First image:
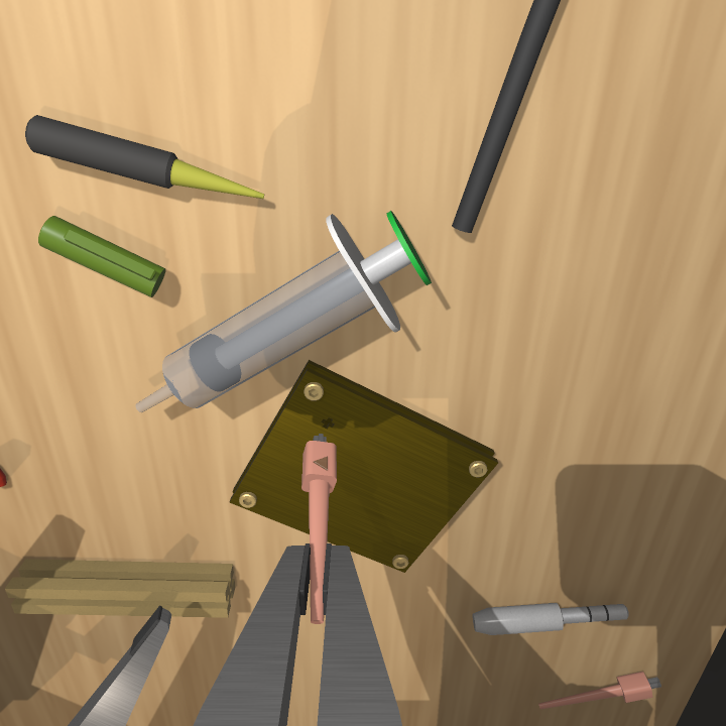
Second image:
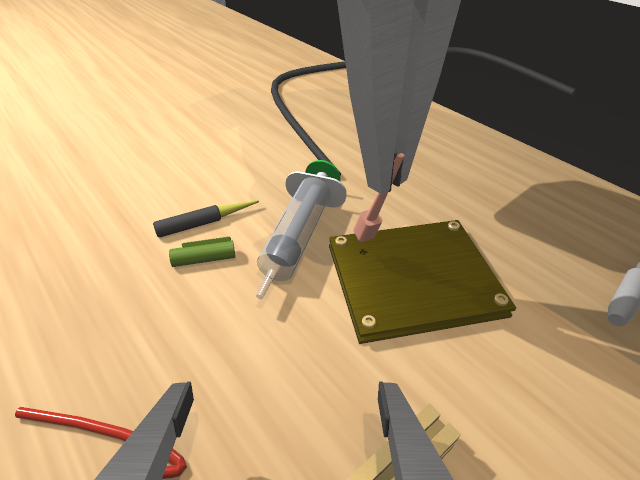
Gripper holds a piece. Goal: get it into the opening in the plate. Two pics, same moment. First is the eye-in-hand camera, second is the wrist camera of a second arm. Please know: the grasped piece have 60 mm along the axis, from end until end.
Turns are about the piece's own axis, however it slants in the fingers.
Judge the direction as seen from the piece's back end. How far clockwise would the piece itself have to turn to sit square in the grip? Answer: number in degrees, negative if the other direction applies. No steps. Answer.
-15
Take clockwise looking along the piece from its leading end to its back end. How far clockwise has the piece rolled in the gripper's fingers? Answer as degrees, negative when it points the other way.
-15
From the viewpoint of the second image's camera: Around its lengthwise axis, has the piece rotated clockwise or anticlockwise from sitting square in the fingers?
clockwise
